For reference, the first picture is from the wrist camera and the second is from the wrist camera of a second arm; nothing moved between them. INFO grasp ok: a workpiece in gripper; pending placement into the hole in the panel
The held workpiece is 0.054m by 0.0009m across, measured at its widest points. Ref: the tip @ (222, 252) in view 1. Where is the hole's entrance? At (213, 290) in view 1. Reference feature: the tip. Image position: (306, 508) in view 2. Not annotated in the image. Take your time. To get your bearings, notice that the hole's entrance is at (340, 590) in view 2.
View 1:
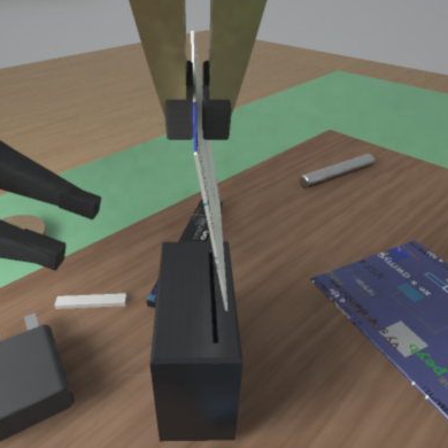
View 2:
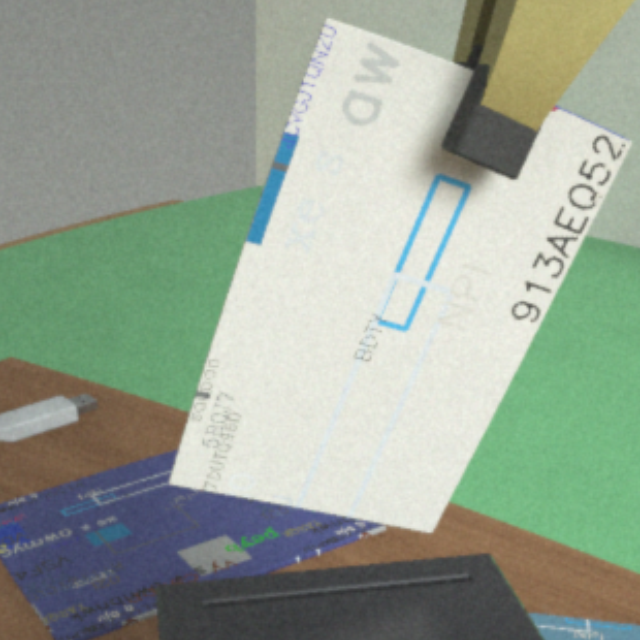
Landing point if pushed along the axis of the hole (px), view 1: (221, 280)
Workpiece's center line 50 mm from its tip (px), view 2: (404, 274)
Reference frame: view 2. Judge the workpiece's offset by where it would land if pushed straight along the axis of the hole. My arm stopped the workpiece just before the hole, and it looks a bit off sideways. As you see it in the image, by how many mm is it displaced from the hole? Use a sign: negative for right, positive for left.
+7.0 mm
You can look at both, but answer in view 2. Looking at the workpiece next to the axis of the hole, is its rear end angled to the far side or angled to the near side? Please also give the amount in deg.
Near side, 4 degrees
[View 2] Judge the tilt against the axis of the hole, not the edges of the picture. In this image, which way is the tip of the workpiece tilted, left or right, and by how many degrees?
Left, 19 degrees
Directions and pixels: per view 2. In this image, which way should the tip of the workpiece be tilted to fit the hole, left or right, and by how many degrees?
Right, 19 degrees
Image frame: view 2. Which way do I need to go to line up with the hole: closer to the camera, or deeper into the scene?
Closer to the camera.
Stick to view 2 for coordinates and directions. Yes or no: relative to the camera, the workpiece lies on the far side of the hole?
Yes
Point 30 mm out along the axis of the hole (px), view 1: (214, 238)
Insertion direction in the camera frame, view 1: [0.00, 0.82, 0.57]
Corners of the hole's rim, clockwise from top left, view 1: (209, 251), (212, 251), (218, 341), (213, 341)
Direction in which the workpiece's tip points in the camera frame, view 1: [0.14, 0.60, 0.79]
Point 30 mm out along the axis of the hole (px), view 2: (344, 455)
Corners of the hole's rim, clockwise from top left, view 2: (205, 601), (466, 575), (469, 580), (206, 607)
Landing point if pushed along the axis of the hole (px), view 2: (306, 582)
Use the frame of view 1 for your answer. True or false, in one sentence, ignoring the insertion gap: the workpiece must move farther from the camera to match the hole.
False, it must not move farther from the camera.
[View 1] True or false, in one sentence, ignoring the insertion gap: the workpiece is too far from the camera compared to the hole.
True, it is too far from the camera.
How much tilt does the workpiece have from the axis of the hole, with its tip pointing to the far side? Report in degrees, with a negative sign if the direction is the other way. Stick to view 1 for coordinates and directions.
18
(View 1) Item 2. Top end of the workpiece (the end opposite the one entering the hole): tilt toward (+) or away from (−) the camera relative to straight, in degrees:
18°
